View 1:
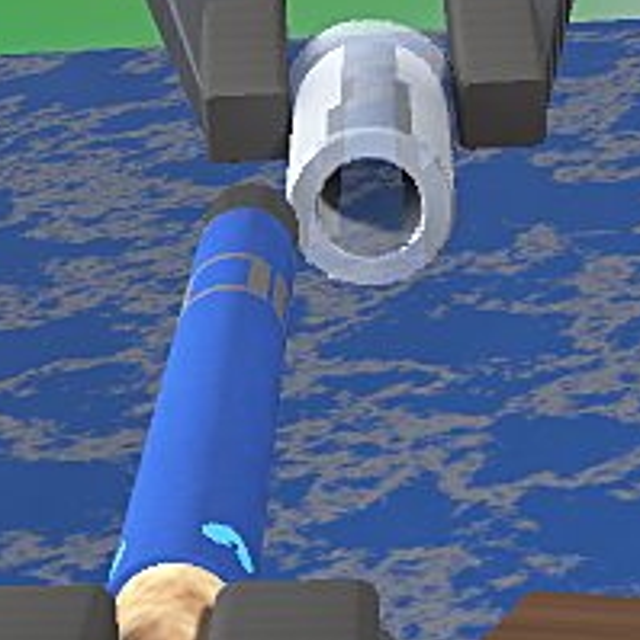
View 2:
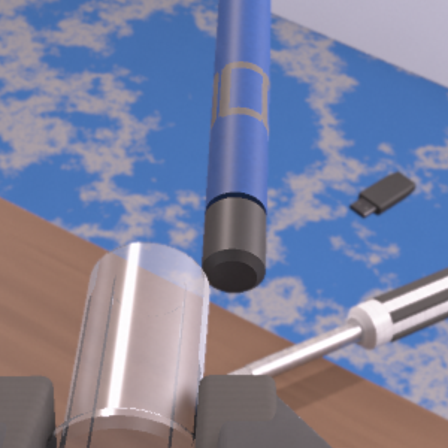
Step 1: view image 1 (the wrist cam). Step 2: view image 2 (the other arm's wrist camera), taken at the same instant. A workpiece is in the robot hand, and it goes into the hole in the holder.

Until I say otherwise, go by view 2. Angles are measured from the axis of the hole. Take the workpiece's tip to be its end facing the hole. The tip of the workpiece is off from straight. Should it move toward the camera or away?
toward
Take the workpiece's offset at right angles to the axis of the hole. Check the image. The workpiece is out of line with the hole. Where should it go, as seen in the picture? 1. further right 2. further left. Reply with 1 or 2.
2
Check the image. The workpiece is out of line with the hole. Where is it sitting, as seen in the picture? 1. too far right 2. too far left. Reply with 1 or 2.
1
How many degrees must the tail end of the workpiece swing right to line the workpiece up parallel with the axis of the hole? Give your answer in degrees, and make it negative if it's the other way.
1
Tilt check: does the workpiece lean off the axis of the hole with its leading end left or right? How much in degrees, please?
1° right
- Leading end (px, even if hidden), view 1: [252, 226]
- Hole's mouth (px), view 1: [370, 209]
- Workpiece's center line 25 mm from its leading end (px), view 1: [237, 303]
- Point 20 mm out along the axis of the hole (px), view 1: [369, 294]
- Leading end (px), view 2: [233, 277]
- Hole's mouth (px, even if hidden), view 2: [149, 287]
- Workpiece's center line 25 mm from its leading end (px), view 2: [239, 137]
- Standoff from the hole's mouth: 2.3 mm
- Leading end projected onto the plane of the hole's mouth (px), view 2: [232, 290]
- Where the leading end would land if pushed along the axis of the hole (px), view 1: [253, 217]
